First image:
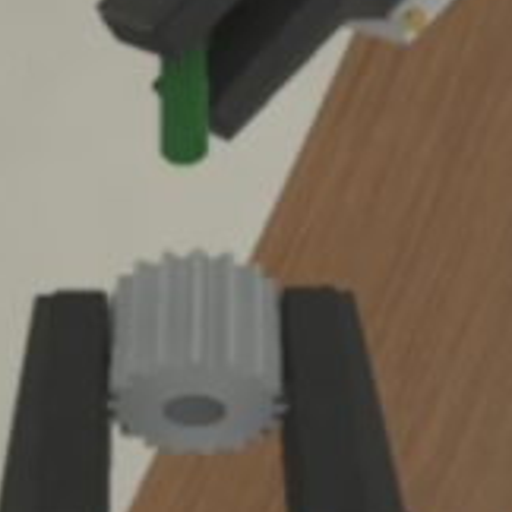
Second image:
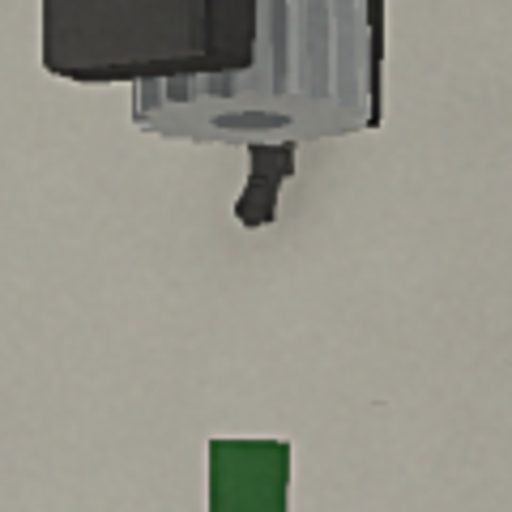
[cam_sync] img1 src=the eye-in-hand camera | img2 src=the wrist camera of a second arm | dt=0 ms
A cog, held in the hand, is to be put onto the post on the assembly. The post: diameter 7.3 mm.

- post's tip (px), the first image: (183, 148)
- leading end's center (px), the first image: (196, 301)
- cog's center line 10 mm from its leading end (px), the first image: (195, 367)
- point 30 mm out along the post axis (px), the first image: (185, 309)
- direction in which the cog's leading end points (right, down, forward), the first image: [0.02, -0.68, 0.73]
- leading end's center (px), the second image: (251, 121)
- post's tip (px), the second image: (249, 441)
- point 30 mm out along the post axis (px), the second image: (253, 116)
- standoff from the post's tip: 29.2 mm
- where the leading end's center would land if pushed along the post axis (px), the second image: (247, 441)
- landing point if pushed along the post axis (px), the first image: (193, 145)
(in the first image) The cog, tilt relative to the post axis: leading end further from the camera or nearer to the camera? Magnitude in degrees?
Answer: 2° nearer
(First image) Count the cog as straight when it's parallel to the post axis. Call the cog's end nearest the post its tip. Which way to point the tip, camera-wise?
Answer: Away from the camera.
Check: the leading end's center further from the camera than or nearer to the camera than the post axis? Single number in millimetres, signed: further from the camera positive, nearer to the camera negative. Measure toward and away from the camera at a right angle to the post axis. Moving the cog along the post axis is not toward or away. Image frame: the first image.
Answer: -0.5
